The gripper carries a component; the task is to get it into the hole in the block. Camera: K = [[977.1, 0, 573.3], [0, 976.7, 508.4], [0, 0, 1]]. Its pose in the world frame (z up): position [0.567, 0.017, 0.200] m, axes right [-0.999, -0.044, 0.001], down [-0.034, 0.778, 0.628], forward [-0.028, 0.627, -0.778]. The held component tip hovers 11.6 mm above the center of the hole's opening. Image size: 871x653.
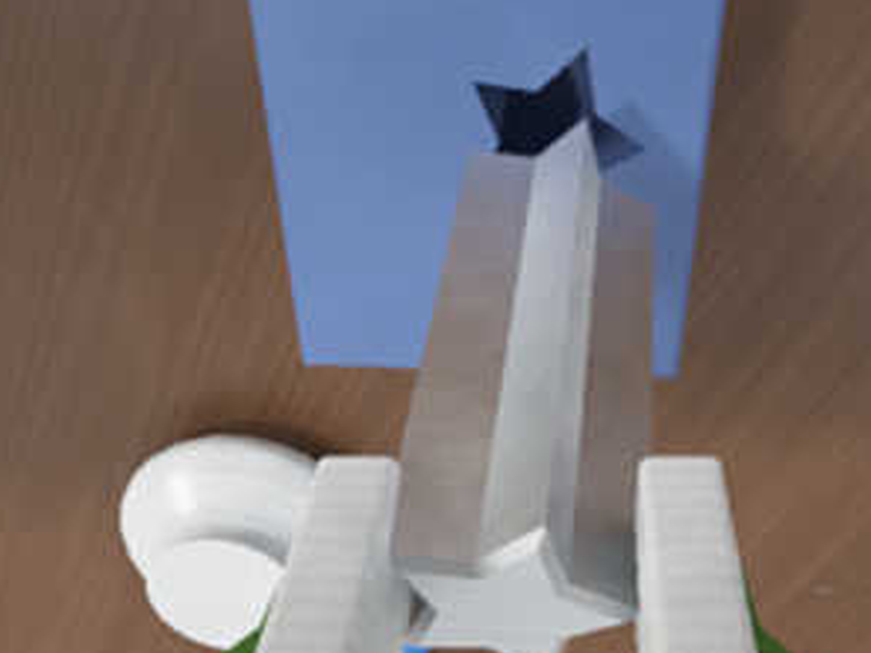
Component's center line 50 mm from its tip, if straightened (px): [549, 379]
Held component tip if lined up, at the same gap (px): [550, 171]

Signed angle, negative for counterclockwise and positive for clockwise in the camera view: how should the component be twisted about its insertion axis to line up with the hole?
3°

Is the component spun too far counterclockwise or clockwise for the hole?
Counterclockwise

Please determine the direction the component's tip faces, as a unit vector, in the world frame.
[-0.05, -0.22, -0.97]

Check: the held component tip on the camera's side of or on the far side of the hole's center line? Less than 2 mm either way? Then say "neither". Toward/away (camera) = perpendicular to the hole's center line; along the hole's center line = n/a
Far side

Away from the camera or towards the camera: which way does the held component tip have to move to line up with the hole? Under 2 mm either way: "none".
Towards

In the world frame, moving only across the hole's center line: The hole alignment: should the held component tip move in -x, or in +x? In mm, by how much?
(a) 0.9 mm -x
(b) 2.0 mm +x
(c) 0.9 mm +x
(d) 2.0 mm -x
c
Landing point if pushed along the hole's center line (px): [556, 172]
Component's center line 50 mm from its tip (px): [524, 455]

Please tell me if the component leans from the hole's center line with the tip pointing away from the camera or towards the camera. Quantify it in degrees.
Towards, 13 degrees

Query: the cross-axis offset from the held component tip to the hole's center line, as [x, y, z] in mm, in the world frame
[0.9, -4.3, 0.0]
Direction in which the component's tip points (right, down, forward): [0.06, -0.78, 0.62]

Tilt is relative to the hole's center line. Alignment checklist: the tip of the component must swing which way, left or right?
left

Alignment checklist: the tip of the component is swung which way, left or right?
right
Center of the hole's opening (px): [551, 144]
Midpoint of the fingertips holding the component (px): [522, 522]
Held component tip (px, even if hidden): [555, 201]
